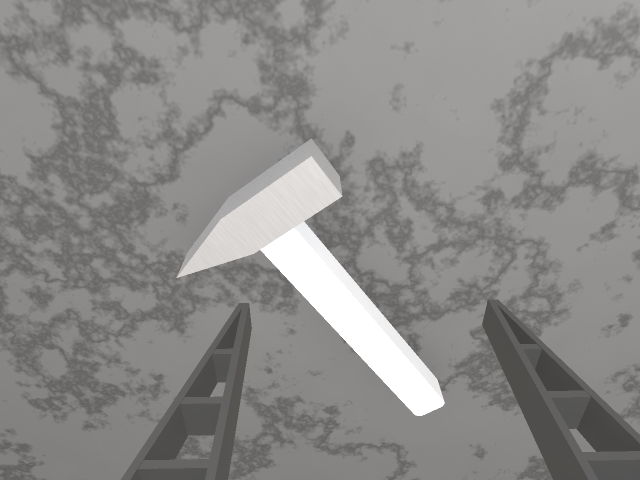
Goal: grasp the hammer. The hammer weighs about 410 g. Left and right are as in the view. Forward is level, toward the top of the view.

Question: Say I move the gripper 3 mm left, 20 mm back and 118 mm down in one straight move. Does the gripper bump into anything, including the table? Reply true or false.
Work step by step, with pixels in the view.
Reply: Path of the gripper's tip: [368, 313] to [336, 198]
Height above the table: 120 mm to 1 mm
After 96 mm, a finger hits the hammer at [263, 204].
Answer: true
